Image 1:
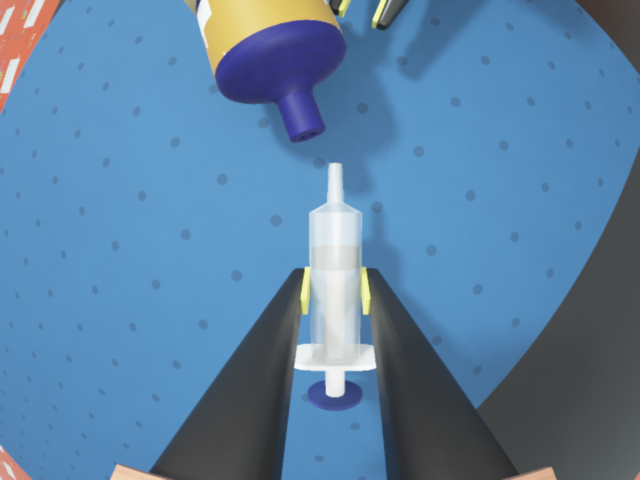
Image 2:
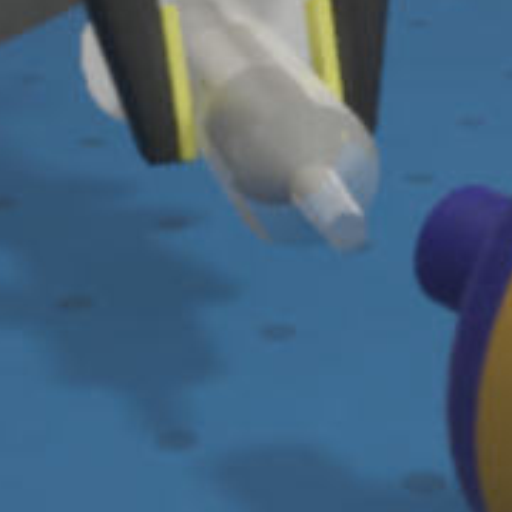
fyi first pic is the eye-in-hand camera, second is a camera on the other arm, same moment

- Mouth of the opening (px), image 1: (308, 135)
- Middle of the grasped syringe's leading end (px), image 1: (335, 164)
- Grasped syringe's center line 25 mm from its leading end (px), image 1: (335, 245)
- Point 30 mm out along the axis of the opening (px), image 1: (341, 227)
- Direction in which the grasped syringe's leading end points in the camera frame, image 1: [0.00, -1.00, -0.07]
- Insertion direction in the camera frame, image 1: [-0.34, -0.94, -0.08]
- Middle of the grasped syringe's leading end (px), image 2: (347, 230)
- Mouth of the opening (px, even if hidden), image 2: (460, 244)
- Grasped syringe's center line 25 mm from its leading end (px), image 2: (281, 145)
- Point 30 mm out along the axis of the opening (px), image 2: (277, 159)
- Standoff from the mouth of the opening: 11.1 mm
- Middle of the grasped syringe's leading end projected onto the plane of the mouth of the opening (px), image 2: (420, 266)
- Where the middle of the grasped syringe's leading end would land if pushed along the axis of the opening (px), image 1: (323, 131)
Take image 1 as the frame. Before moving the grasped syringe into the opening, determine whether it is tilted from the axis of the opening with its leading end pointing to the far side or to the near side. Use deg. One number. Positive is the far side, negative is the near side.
1
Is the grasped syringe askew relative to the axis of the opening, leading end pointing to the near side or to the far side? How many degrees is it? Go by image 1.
Far side, 1°
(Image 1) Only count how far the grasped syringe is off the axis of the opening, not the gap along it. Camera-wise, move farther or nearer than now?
Nearer
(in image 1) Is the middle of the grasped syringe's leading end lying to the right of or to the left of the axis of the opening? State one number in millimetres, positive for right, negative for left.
4.7
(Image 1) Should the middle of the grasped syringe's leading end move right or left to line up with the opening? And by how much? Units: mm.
Left, 4.7 mm
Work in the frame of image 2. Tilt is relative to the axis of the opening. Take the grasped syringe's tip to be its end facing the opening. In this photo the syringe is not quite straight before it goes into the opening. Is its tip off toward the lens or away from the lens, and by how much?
Toward the lens, 16°
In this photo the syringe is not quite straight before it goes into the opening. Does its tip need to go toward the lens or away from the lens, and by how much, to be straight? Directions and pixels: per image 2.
Away from the lens, 16°
